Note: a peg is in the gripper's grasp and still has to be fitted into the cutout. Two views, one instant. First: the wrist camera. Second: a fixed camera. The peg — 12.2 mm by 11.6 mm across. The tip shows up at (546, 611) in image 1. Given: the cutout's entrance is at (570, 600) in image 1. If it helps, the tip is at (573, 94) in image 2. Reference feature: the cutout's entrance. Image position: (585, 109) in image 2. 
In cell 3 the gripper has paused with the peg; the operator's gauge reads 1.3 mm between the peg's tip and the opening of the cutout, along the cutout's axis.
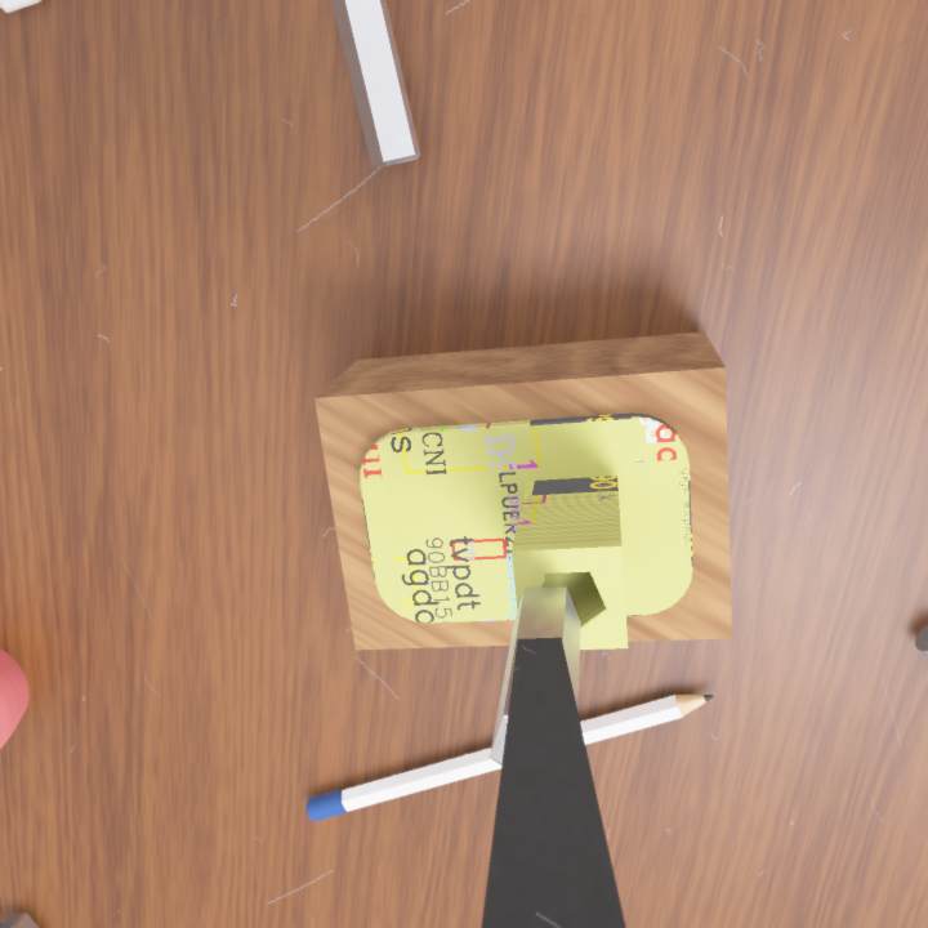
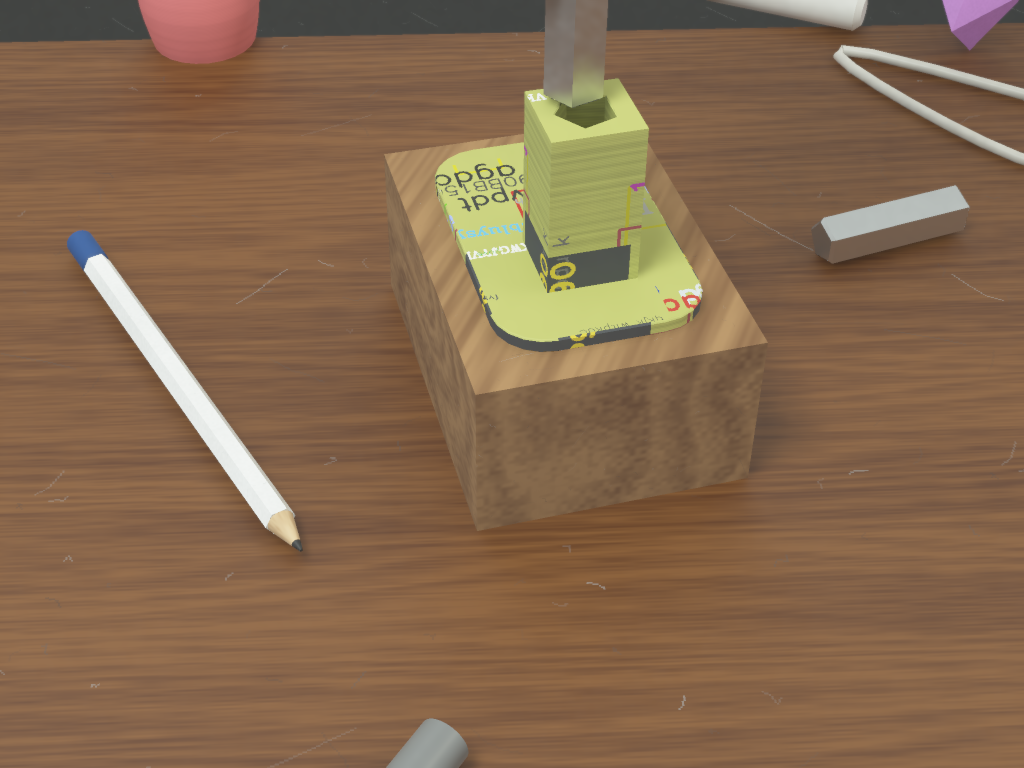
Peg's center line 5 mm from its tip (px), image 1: (545, 624)
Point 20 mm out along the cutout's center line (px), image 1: (566, 655)
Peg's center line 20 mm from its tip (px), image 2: (576, 6)
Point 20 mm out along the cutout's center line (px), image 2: (589, 22)
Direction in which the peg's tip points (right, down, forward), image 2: [-0.01, 0.74, 0.67]
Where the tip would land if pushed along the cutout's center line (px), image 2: (573, 99)
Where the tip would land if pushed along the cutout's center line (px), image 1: (547, 607)

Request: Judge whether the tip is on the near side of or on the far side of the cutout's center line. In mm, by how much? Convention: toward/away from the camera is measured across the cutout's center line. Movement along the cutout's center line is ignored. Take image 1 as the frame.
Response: Far side, 2.0 mm

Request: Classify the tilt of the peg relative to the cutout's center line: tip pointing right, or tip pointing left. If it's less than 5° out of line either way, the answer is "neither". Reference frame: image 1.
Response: neither

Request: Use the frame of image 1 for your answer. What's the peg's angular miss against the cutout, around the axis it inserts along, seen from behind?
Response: 2 degrees clockwise

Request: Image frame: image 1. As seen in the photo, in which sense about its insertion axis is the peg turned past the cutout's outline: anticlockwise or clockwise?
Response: clockwise

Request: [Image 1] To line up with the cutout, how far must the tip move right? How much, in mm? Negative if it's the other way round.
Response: +4.0

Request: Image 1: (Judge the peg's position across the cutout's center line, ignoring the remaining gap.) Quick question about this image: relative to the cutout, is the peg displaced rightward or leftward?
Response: It's displaced leftward.

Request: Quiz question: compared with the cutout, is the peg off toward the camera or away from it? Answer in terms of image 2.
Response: Away from it
